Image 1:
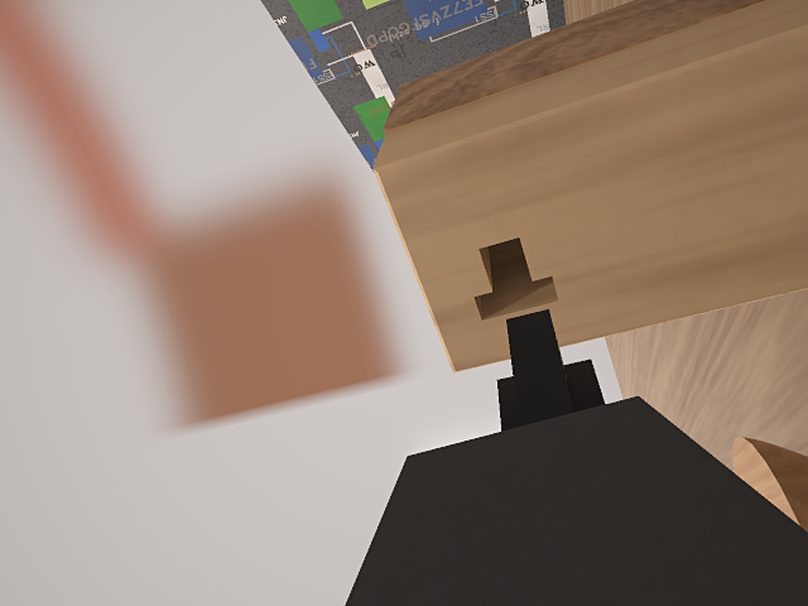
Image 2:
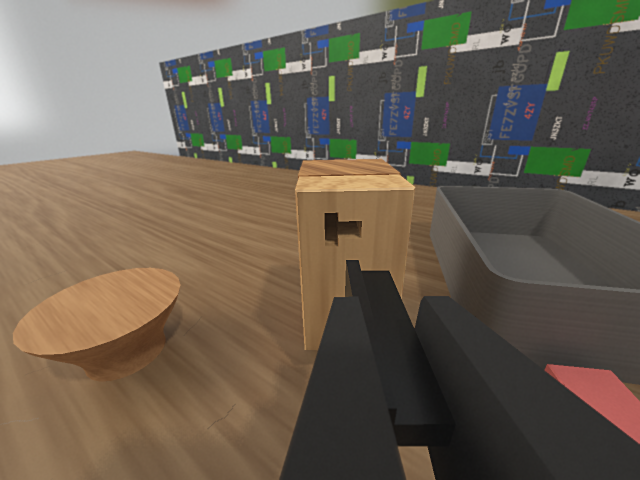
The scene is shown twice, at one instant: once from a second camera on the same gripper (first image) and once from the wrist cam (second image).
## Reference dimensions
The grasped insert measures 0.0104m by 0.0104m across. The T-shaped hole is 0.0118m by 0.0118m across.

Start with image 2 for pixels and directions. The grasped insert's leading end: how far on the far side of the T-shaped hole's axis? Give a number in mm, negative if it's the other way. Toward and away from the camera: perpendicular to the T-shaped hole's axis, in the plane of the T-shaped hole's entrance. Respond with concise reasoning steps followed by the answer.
Image 2: tip at (366, 278), T-shaped hole at (343, 230)
Image 1: tip at (538, 353), T-shaped hole at (509, 278)
Let g be the gap along the axis, d the offset away from image 2's camera, and s the offset to the right in image 2
s ≈ 3.2 mm
In image 2 it looks 12.7 mm out along the axis: 0.39 g + 0.92 d - 0.04 s = 12.7
In image 1 it looks 8.5 mm out along the axis: 0.48 g - 0.31 d - 0.82 s = 8.5
Solving: g = 25.3 mm, d = 3.2 mm
=> 3.2
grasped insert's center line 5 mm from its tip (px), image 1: (544, 382)
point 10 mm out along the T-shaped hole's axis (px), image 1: (515, 314)
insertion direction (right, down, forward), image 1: [0.08, -0.51, 0.85]
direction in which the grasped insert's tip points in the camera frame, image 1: [0.08, -0.51, 0.85]
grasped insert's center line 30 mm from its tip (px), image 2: (398, 390)
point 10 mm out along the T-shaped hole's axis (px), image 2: (345, 243)
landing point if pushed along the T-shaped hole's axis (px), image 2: (355, 236)
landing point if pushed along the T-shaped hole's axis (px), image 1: (518, 250)
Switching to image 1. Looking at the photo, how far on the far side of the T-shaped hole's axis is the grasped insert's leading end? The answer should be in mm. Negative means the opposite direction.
-4.1
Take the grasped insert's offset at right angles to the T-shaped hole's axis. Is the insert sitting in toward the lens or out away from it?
in
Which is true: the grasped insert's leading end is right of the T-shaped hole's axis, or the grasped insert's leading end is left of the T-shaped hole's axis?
right
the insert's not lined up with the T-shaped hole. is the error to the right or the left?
to the right
